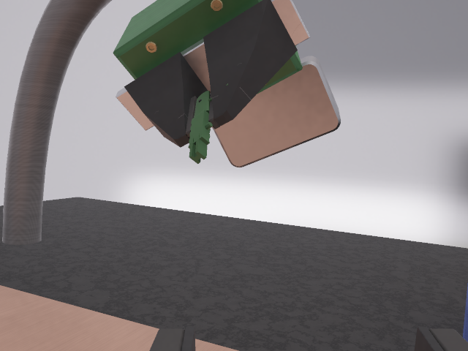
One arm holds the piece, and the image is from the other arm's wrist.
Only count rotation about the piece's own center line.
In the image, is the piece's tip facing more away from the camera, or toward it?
Toward

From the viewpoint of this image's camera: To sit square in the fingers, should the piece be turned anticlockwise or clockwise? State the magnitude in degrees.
Clockwise, 11°
